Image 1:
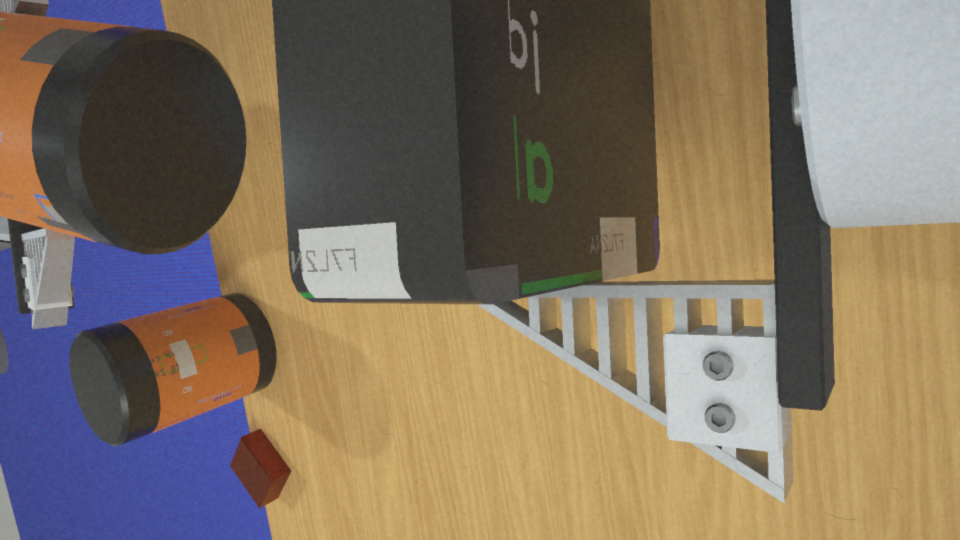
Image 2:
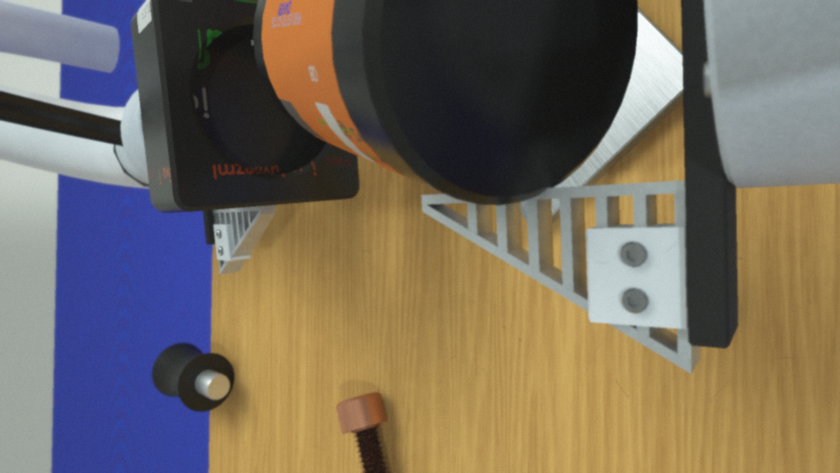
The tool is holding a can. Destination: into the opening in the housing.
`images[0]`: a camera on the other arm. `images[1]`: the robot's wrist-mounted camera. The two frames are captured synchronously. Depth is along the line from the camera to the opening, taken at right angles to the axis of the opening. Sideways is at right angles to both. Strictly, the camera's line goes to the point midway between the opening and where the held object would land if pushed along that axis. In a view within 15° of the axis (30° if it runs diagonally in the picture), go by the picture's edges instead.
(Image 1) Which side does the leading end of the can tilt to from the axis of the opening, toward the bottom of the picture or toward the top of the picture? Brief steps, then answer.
Leading end at x=174, y=147
50 mm back along its center line: x=38, y=121
If it were straight, that would be at x=74, y=168
The difference has a component of 52.2 px toward the top of the picture
At about 3.69 px/mm, that's 52.2 / 3.69 = 14.1 mm
Its rear end leans asin(14.1 / 50) = 16° that way, so its leading end points toward the bottom of the picture
Answer: down
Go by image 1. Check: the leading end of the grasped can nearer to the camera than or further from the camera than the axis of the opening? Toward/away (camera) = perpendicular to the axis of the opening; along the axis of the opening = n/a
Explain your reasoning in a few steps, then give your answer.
Image 1: leading end at x=174, y=147, opening at x=429, y=94
Image 2: leading end at x=352, y=44, opening at x=271, y=99
Let g be the gap along the axis, d the offset away from image 1's camera, and s the offset downward in image 1
s ≈ 0.4 mm
In image 1 it looks 66.1 mm out along the axis: 0.82 g - 0.58 d = 66.1
In image 2 it looks 27.0 mm out along the axis: 0.44 g + 0.72 d + 0.53 s = 27.0
Solving: g = 74.7 mm, d = -8.4 mm
Answer: nearer
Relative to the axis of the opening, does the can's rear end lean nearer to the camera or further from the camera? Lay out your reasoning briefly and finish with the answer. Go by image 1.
Leading end at x=174, y=147
50 mm back along its center line: x=38, y=121
If it were straight, that would be at x=74, y=168
The difference has a component of 22.1 px nearer to the camera
At about 3.6 px/mm, that's 22.1 / 3.6 = 6.1 mm
Its rear end leans asin(6.1 / 50) = 7° that way, so its leading end points further from the camera
Answer: nearer
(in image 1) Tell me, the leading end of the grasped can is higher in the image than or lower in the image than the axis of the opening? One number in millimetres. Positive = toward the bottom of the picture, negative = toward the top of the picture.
0.4
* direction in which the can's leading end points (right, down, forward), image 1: [0.92, 0.21, -0.34]
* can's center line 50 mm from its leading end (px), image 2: x=436, y=44
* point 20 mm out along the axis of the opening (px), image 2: x=294, y=90
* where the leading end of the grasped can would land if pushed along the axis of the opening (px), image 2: x=250, y=91
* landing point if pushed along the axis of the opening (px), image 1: x=403, y=101
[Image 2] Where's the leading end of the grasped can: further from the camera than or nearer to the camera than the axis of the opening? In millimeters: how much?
nearer, 6.8 mm
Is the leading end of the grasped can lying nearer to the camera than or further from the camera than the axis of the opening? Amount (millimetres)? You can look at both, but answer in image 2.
nearer, 6.8 mm
